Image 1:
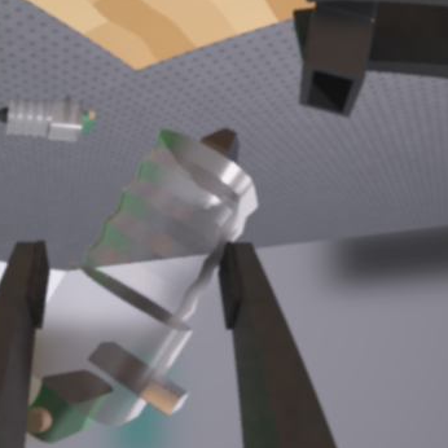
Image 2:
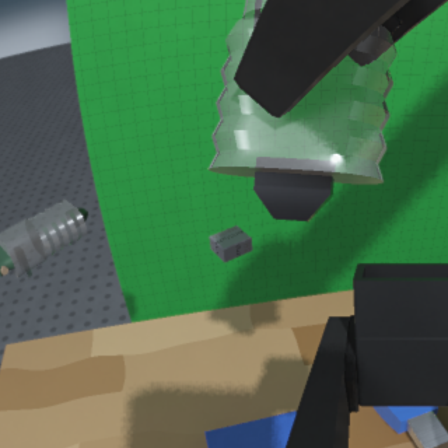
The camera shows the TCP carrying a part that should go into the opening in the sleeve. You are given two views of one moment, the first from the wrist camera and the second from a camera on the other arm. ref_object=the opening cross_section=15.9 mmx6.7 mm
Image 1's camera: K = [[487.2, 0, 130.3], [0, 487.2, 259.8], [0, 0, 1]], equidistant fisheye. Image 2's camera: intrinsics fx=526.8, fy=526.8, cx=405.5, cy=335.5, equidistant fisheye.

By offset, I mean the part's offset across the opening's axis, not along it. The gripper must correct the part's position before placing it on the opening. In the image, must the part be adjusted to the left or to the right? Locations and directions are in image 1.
To the right
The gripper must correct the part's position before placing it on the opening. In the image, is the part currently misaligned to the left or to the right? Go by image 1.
To the left
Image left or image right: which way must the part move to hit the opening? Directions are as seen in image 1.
Image right
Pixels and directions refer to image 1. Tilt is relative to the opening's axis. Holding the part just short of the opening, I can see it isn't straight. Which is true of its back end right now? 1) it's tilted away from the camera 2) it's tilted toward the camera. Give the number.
2
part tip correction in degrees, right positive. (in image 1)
-15
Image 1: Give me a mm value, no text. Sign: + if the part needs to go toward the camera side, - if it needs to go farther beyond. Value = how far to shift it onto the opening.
25.1
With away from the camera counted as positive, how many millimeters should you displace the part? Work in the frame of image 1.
-25.1 mm
